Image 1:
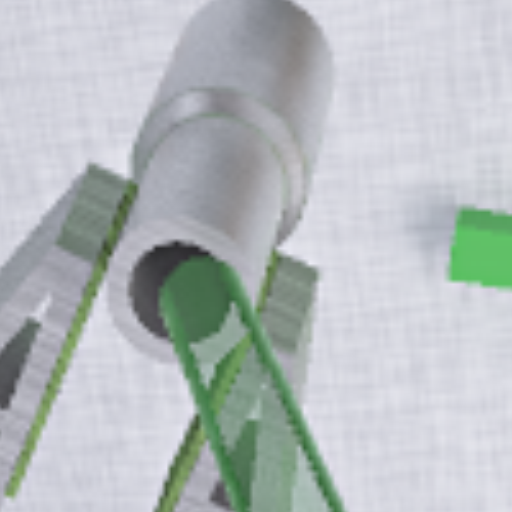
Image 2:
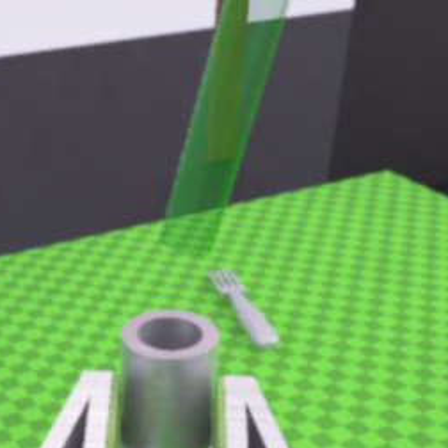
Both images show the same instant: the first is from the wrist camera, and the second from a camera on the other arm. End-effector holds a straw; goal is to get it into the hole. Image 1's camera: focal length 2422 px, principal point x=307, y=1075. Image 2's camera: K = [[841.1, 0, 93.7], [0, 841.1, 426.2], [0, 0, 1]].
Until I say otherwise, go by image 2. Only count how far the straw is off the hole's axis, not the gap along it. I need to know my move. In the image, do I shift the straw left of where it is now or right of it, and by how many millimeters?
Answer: Left of it, 1.9 mm

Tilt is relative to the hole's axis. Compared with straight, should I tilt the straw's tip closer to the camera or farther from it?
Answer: Farther from the camera.

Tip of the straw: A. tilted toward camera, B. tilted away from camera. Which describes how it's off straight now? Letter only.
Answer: A

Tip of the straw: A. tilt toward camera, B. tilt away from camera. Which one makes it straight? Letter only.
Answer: B

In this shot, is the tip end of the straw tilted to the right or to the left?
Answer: It's tilted to the left.

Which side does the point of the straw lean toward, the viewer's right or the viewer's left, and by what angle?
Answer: The viewer's left, 13°

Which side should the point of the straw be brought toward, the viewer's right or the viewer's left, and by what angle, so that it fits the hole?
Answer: The viewer's right, 13°

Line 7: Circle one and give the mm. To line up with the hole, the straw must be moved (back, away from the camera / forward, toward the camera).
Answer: Forward, toward the camera, 5.6 mm

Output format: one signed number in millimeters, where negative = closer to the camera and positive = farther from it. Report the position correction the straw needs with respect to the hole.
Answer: -5.6

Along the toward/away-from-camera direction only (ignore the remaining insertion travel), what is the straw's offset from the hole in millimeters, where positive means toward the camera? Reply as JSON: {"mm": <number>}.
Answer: {"mm": -5.6}
